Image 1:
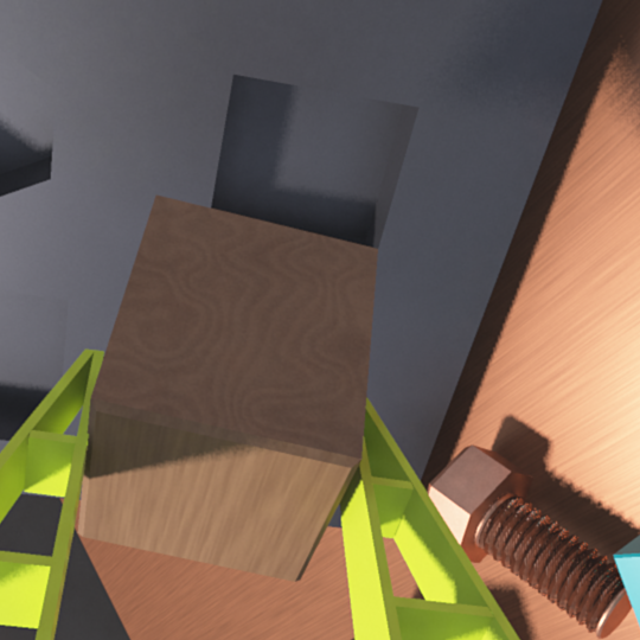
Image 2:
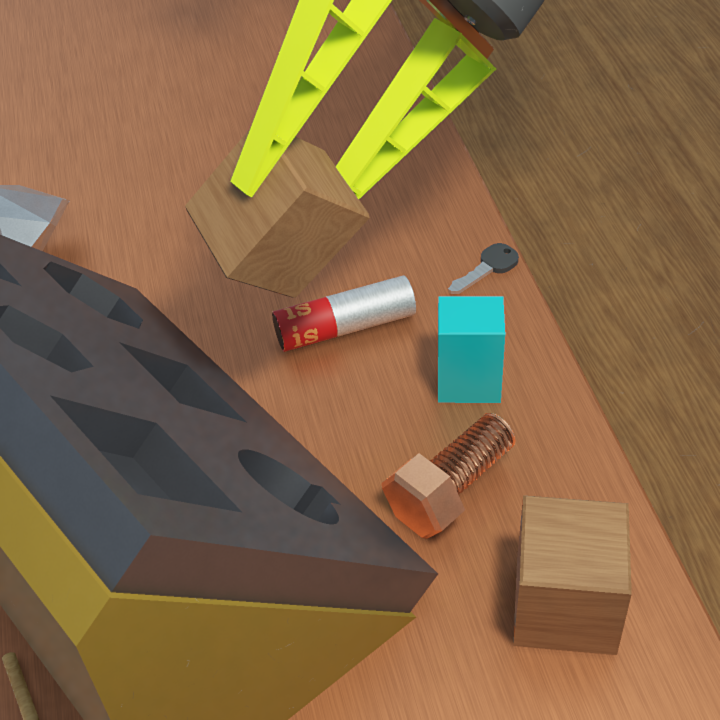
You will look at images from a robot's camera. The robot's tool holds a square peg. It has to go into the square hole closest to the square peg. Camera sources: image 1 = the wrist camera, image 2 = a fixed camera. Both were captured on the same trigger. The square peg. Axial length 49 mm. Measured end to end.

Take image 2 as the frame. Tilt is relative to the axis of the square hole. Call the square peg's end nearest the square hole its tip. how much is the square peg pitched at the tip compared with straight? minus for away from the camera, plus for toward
-14.8°

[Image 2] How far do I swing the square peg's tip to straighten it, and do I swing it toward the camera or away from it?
14.8°, toward the camera

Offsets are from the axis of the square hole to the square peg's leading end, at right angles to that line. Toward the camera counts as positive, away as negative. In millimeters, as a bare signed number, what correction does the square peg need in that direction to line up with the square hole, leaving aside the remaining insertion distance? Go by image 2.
-12.1

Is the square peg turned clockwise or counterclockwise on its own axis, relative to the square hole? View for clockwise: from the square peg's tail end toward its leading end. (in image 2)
Clockwise

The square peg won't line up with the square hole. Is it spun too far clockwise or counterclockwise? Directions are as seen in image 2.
It's spun 1.5° too far clockwise.

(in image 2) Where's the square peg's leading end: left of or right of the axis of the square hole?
Left
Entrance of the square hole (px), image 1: [307, 177]
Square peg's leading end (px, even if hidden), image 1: [248, 294]
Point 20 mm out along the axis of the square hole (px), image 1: [313, 214]
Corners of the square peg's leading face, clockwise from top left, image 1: [163, 197], [370, 247], [319, 375], [142, 334]
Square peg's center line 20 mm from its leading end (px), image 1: [232, 371]
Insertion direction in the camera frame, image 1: [-0.05, -0.58, 0.81]
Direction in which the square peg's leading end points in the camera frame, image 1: [0.12, -0.75, 0.65]
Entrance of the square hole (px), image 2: [184, 382]
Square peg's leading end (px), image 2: [239, 254]
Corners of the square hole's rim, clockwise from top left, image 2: [118, 342], [187, 364], [247, 422], [179, 403]
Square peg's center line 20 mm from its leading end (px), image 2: [270, 219]
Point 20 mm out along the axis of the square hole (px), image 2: [209, 344]
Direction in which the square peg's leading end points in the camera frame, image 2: [-0.65, 0.66, 0.37]
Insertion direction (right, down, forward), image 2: [-0.57, 0.81, 0.14]
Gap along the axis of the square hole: 0.0603 m
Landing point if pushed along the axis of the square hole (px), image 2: [158, 374]
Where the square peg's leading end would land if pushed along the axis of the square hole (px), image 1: [244, 165]

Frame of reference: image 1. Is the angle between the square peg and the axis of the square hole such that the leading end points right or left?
Right

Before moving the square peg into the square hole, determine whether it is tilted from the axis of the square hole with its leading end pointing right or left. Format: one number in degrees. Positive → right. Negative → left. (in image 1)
+10.4
